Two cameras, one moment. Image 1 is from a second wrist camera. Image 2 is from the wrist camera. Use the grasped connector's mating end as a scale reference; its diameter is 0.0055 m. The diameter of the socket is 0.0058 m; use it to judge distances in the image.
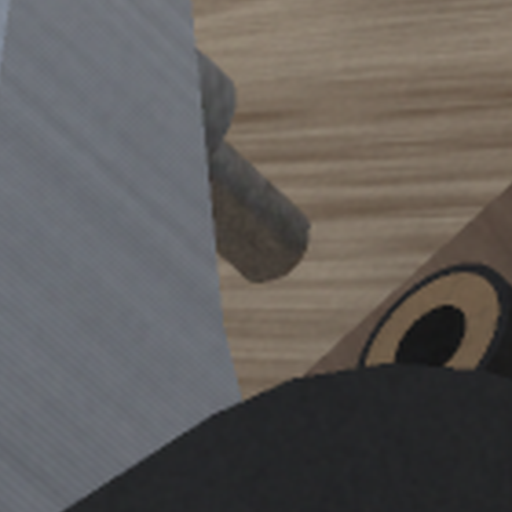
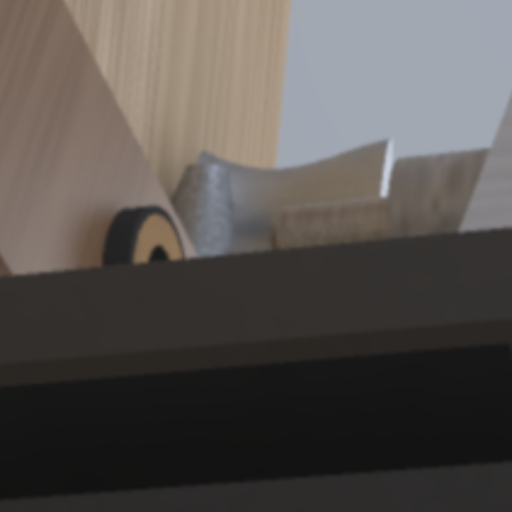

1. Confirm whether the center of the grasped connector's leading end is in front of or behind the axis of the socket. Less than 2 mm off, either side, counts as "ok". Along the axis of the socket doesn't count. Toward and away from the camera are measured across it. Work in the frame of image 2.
ok
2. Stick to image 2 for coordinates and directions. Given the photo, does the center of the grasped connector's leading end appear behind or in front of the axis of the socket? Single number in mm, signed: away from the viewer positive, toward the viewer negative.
-1.2
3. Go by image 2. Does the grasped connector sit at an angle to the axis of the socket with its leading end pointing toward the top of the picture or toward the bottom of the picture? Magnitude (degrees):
0°
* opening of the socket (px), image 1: (430, 343)
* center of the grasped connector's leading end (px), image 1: (285, 255)
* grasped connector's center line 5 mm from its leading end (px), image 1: (231, 206)
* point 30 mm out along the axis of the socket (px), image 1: (106, 43)
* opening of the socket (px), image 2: (159, 279)
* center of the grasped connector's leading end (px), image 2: (278, 241)
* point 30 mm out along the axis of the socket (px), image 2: (507, 243)
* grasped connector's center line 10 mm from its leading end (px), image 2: (394, 228)
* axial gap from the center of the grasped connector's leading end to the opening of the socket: 11.0 mm
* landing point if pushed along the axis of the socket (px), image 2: (152, 254)
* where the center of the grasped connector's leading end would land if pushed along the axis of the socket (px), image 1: (400, 361)
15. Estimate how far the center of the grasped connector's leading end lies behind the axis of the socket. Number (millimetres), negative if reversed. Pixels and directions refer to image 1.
1.2
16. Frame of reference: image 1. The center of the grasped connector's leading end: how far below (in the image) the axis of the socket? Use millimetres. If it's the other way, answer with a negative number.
2.1
